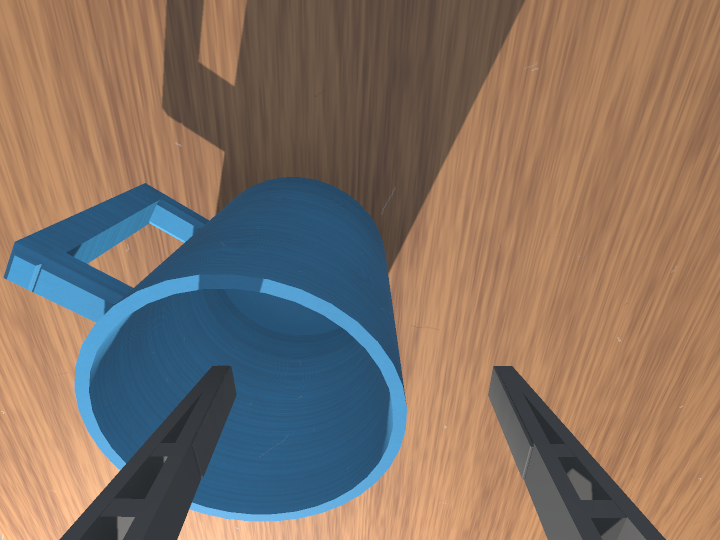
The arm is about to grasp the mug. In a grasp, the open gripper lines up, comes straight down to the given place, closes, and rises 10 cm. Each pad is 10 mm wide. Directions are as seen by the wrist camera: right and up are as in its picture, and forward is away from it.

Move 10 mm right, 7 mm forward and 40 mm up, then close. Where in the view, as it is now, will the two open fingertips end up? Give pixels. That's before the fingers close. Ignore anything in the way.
(276, 239) and (516, 239)

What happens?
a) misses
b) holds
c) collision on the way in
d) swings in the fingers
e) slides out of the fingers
c

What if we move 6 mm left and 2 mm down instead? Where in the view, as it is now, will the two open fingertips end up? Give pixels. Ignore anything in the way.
(211, 388) and (467, 388)

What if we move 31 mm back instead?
(184, 424) and (542, 425)

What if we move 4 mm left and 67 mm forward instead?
(274, 338) and (432, 338)

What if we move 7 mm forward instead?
(241, 373) and (482, 374)
